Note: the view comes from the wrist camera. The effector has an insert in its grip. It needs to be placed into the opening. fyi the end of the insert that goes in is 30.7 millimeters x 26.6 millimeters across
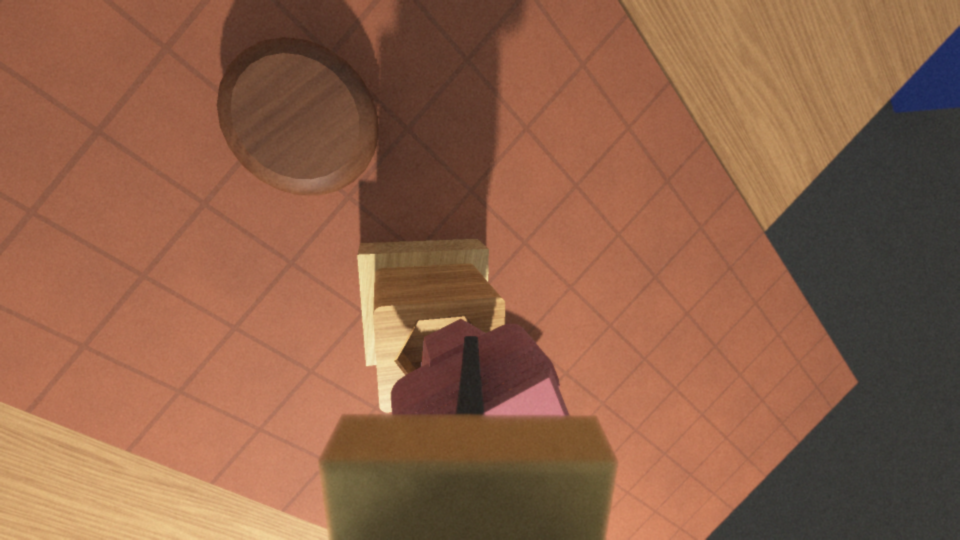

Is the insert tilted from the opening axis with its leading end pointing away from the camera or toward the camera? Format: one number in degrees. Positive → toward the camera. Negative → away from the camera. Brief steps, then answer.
Leading end at [455, 353]
10 mm back along its center line: [461, 366]
If it were straight, that would be at [461, 366]
The difference has a component of 0.1 px away from the camera
At about 2.33 px/mm, that's 0.1 / 2.33 = 0.0 mm
Its rear end leans asin(0.0 / 10) = 0° that way
=> 0

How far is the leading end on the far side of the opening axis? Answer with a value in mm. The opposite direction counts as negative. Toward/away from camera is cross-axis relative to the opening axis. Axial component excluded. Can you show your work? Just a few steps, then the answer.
Leading end at [455, 353], opening at [442, 355]
Gap along the axis ≈ 3.1 mm
Pushed straight in, it lands at [454, 349]
Its miss has a component of 1.3 px toward the camera
Scale that way ≈ 2.19 px/mm
Offset = 1.3 / 2.19 = 0.6 mm
=> -0.6

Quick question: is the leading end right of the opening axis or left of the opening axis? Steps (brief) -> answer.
Leading end at [455, 353], opening at [442, 355]
Gap along the axis ≈ 3.1 mm
Pushed straight in, it lands at [454, 349]
Its miss has a component of 13.0 px right
Scale that way ≈ 2.55 px/mm
Offset = 13.0 / 2.55 = 5.1 mm
=> right

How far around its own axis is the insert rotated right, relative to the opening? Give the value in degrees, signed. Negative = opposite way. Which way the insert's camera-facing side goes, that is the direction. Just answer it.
-24

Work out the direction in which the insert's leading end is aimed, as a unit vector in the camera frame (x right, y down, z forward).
[-0.27, -0.28, 0.92]
